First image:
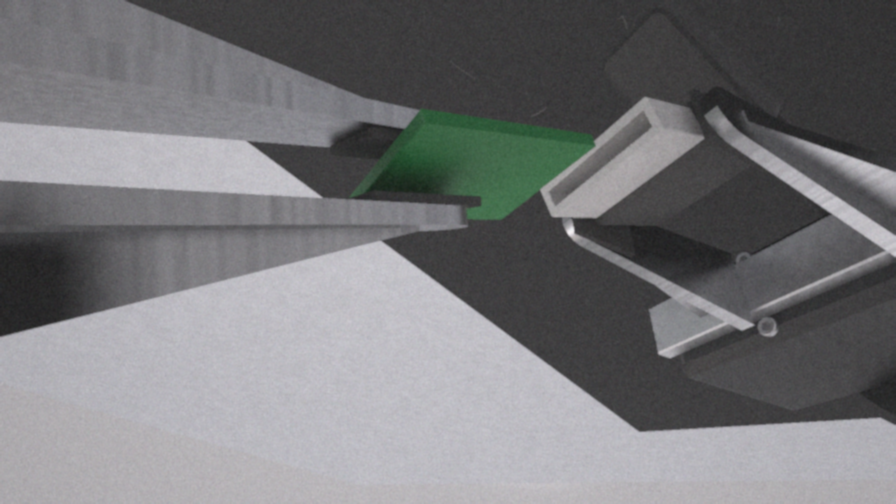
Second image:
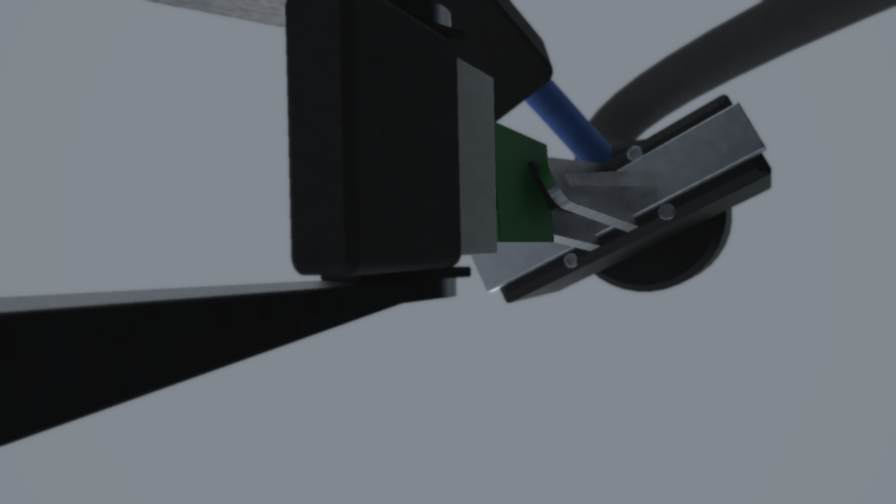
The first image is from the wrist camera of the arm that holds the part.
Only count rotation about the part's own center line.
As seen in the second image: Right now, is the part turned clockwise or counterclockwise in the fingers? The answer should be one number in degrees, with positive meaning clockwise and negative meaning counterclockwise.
22.4
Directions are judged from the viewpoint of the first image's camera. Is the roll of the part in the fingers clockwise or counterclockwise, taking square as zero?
counterclockwise
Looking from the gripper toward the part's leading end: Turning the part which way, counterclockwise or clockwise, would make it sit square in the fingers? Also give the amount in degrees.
clockwise, 22.4°
